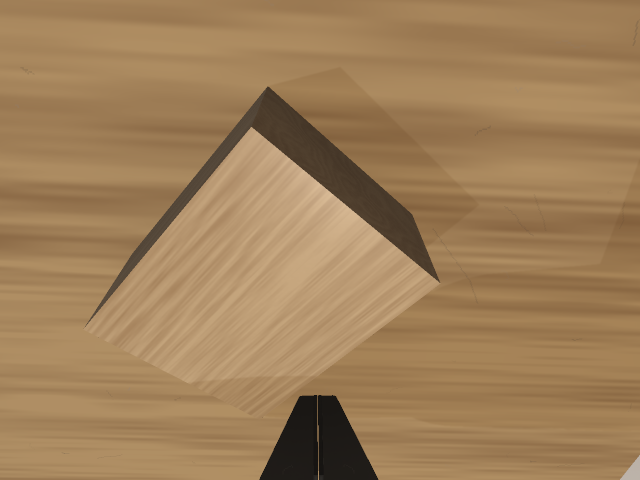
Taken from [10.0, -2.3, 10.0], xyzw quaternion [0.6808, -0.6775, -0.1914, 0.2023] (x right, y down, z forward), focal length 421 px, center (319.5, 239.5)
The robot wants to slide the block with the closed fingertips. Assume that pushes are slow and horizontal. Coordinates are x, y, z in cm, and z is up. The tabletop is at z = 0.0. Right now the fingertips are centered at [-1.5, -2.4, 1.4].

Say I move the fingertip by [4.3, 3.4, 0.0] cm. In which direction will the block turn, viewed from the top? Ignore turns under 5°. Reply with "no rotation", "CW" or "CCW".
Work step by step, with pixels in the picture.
The push goes from [317, 398] to [189, 294].
In the picture, it goes mostly left.
The center of mass is at [263, 266].
The push's line passes below the center of mass.
Pushing left, below the center of mass, turns it clockwise.
Answer: CW
